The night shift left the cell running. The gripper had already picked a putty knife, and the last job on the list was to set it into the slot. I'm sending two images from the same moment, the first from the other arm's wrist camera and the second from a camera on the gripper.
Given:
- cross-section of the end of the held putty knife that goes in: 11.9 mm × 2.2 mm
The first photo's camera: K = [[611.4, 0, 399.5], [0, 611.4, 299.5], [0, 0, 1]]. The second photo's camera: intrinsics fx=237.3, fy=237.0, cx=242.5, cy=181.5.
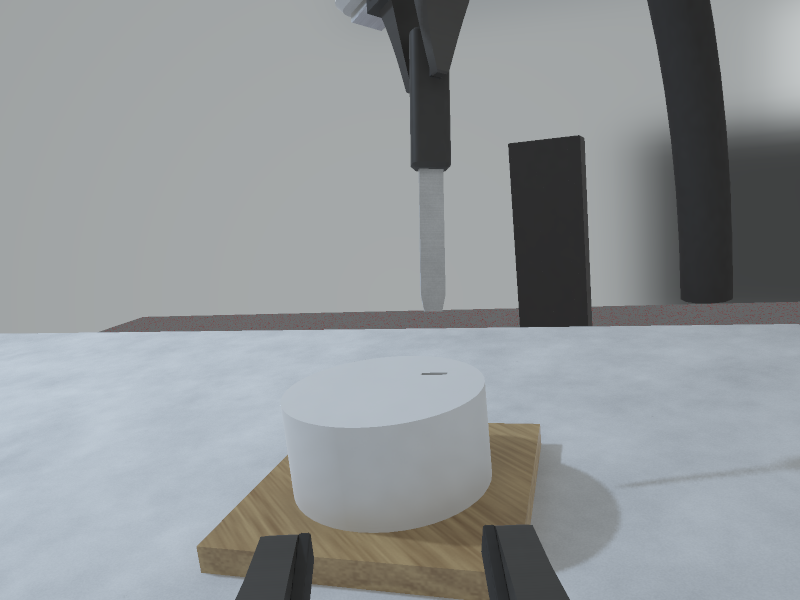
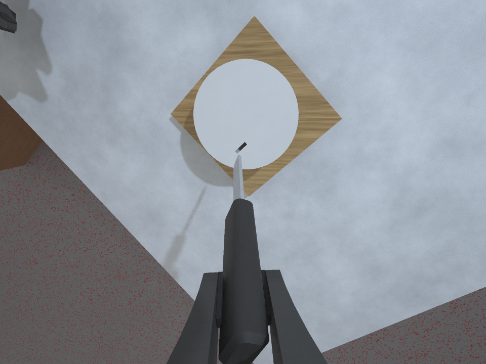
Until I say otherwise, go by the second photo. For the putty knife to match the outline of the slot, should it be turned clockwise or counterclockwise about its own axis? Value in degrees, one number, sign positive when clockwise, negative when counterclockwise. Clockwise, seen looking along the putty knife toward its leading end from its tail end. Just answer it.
24
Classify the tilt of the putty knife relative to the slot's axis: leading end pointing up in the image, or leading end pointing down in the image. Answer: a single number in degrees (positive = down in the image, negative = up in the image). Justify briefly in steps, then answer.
Leading end at (237, 159)
50 mm back along its center line: (238, 192)
If it were straight, that would be at (220, 175)
The difference has a component of 16.6 px down in the image
At about 1.53 px/mm, that's 16.6 / 1.53 = 10.8 mm
Its tail end leans asin(10.8 / 50) = 12° that way, so its leading end points up in the image
Answer: -12
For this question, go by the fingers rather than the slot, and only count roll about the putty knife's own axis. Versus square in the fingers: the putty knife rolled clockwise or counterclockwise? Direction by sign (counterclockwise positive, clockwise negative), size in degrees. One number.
-23
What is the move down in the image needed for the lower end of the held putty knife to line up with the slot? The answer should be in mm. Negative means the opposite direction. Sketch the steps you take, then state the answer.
Leading end at (237, 159), slot at (240, 147)
Gap along the axis ≈ 29.8 mm
Pushed straight in, it lands at (243, 152)
Its miss has a component of 4.6 px down in the image
Scale that way ≈ 1.07 px/mm
Offset = 4.6 / 1.07 = 4.3 mm
Answer: -4.3
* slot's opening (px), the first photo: (434, 373)
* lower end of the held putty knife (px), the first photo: (433, 311)
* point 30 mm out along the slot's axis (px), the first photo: (428, 313)
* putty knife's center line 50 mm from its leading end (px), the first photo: (431, 209)
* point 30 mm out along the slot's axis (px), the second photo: (234, 153)
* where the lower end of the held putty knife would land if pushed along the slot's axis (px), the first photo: (438, 370)
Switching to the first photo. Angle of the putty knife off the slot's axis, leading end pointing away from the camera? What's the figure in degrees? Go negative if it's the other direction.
-17
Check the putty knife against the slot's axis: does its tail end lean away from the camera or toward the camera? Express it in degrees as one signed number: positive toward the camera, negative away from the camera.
-17
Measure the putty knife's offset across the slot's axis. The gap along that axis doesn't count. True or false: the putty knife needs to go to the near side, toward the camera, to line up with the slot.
True
